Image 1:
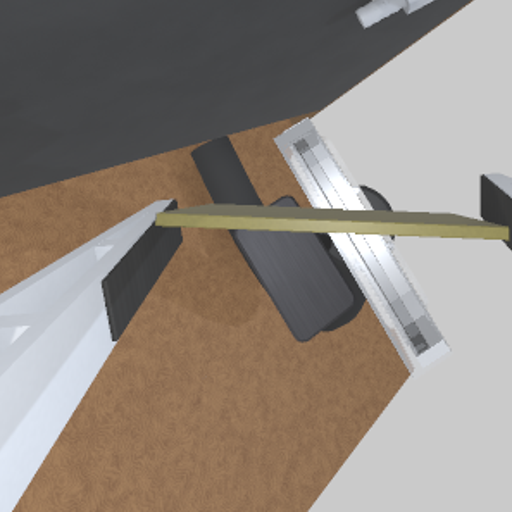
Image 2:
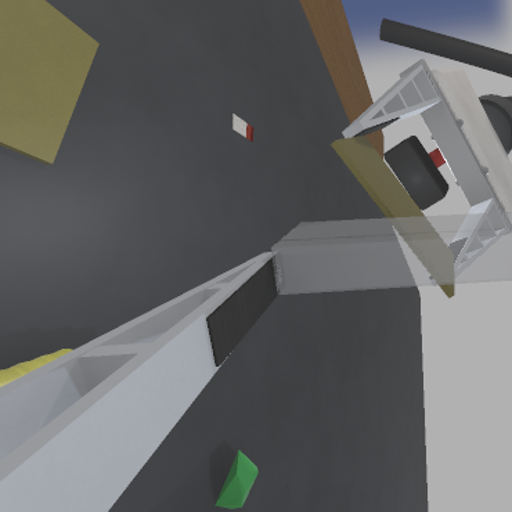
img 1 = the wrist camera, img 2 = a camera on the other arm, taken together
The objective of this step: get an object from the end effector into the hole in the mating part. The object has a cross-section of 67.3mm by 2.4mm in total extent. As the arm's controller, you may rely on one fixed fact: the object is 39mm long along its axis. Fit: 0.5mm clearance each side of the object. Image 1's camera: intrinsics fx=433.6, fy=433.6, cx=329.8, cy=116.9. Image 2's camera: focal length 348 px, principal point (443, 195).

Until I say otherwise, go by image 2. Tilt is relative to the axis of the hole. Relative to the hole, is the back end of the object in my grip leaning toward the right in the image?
Yes

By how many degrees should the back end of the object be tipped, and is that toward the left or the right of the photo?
5°, toward the left.

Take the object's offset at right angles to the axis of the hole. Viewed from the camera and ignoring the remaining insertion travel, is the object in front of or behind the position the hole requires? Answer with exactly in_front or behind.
in_front

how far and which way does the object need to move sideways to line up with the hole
10.6 mm right
